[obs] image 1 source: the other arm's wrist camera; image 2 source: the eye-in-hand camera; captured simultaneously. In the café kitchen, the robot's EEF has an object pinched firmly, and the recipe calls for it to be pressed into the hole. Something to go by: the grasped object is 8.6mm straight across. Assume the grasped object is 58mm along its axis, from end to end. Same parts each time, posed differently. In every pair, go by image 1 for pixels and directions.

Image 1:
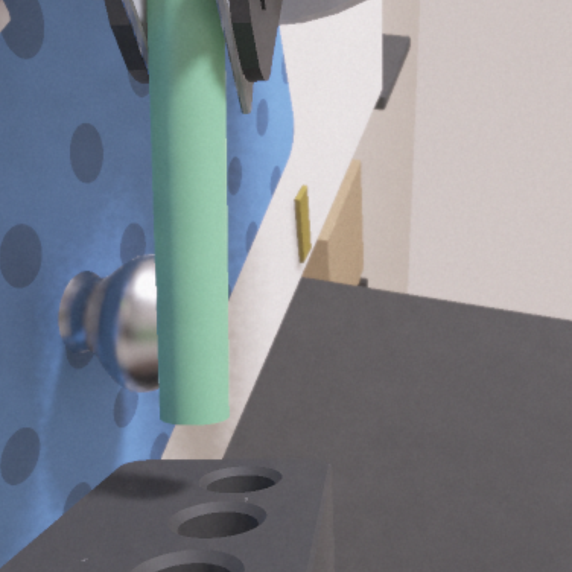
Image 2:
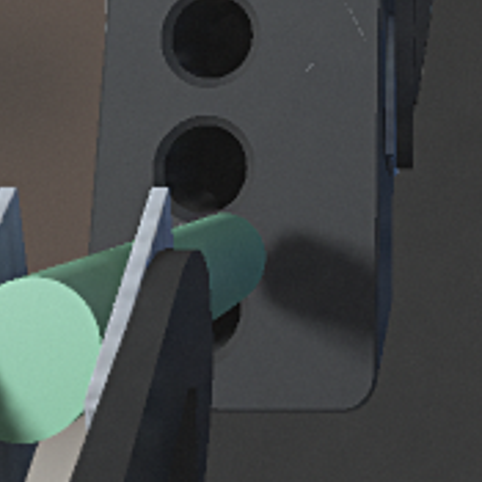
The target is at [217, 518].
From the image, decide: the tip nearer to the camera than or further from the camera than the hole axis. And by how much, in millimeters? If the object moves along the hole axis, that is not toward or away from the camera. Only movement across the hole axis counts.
9.1 mm further
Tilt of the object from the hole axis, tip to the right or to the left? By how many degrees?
2° left
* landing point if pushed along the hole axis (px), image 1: [199, 494]

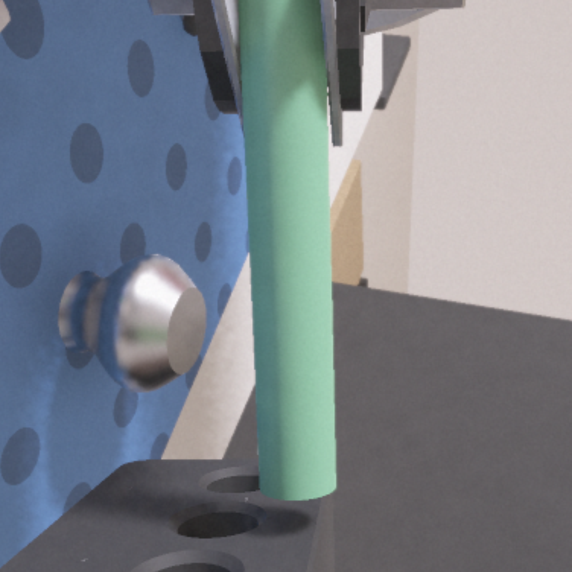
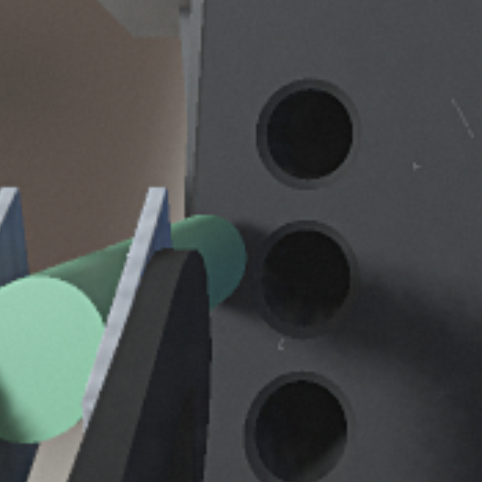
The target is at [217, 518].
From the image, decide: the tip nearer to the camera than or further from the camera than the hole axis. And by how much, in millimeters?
3.9 mm nearer
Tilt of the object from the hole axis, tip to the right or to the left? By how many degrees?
0°
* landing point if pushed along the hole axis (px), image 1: [299, 525]

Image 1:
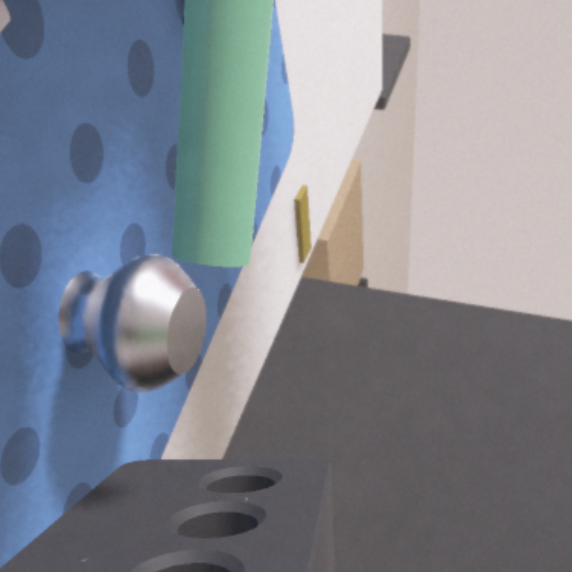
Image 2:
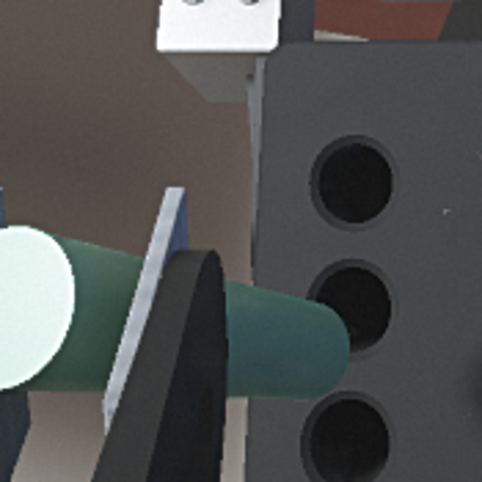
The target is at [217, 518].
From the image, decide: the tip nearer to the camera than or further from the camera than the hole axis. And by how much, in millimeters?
1.5 mm further
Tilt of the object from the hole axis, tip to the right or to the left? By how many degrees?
7° left
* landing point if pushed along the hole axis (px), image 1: [225, 513]
